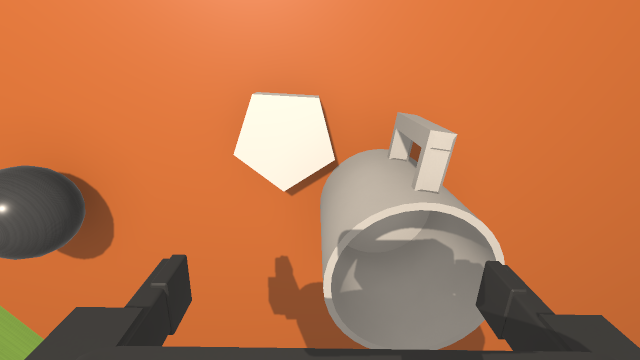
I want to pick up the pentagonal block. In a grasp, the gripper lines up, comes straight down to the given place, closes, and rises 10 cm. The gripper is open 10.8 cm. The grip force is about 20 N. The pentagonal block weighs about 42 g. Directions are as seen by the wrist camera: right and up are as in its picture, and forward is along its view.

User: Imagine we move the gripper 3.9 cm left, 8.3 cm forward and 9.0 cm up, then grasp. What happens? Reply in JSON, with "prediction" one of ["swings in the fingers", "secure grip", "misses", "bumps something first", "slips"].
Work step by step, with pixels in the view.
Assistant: Open fingertips: [181, 94] and [353, 99]
Their height above the table: 0.6 cm
Way in: clear.
The fingers overlap it by 1.2 cm from their tips.
Width at the pads: 4.4 cm
Once gripped, the pads press on it about 20° from head-on.
Weight: about 42 g
Center of mass: [285, 138], 2.4 cm horizontally from the middle of where it's gripped
The pads can hold that.
Answer: {"prediction": "secure grip"}

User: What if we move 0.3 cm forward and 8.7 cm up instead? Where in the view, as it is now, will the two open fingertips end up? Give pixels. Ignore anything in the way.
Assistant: [193, 45] and [475, 55]

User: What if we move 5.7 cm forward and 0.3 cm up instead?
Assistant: [232, 240] and [428, 244]

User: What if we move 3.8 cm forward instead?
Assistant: [221, 253] and [441, 258]

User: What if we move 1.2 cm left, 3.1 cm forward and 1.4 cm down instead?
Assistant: [192, 288] and [422, 292]

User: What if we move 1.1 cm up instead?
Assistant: [189, 248] and [479, 253]

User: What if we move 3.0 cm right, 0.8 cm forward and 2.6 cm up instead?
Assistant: [273, 204] and [543, 211]

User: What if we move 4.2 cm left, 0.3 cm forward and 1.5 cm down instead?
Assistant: [82, 316] and [367, 321]
